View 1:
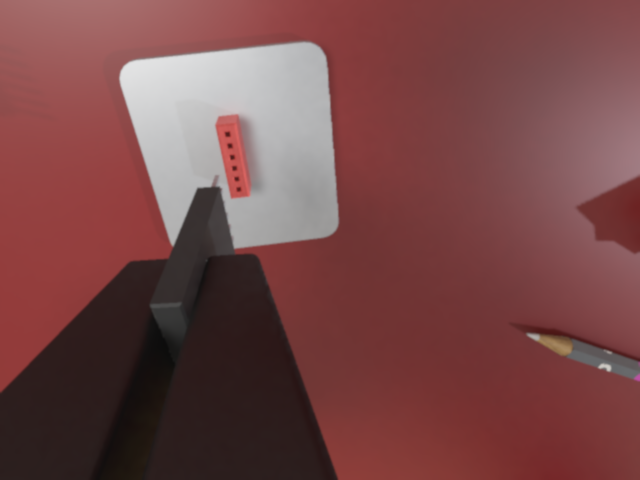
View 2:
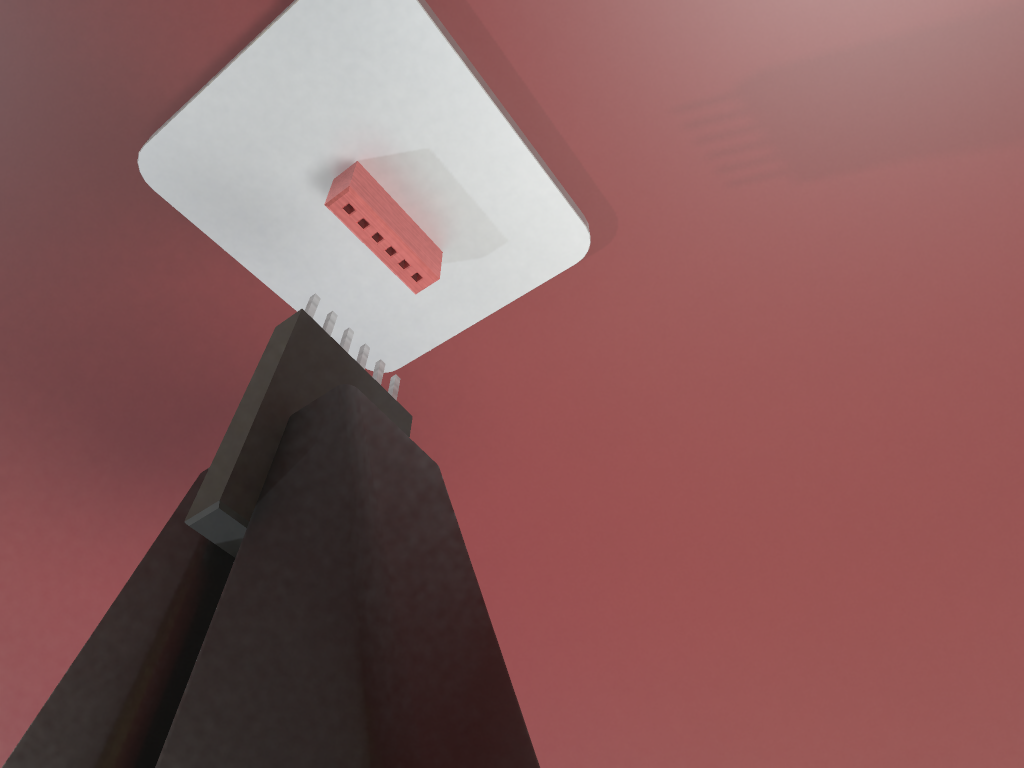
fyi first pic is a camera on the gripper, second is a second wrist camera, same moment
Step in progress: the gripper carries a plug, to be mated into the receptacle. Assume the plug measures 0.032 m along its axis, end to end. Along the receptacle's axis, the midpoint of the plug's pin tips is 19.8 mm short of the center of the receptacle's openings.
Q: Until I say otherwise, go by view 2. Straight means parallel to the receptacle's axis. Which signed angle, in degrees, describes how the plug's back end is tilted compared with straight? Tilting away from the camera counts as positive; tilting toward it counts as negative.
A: -6.8°
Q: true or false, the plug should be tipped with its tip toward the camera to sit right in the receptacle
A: true
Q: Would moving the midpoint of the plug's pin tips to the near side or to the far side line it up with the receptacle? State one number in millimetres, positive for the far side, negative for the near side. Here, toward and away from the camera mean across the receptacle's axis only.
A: +0.5
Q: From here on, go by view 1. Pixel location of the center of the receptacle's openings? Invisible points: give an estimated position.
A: [233, 163]
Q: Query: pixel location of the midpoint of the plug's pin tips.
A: [225, 208]
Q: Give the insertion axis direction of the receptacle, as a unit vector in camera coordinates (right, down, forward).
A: [-0.09, -0.51, 0.85]
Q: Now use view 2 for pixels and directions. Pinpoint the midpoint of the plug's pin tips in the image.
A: [357, 339]
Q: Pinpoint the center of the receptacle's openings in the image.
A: [384, 245]
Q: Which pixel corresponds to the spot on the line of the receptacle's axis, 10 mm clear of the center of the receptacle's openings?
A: [373, 290]
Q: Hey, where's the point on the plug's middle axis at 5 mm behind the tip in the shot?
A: [349, 366]
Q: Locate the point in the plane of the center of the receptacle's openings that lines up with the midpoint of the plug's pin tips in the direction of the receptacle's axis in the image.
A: [380, 240]
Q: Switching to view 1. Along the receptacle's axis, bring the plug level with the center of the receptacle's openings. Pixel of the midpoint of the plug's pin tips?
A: [233, 166]
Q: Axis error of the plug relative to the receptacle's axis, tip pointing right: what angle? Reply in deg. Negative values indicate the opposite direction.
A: +2.3
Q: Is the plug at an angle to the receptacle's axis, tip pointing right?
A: Yes
